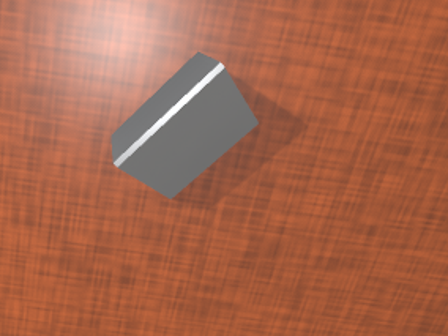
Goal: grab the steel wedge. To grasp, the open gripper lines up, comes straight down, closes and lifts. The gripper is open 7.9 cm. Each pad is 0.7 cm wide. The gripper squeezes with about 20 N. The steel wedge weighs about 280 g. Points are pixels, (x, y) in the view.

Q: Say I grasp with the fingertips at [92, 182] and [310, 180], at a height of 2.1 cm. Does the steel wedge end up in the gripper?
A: No.
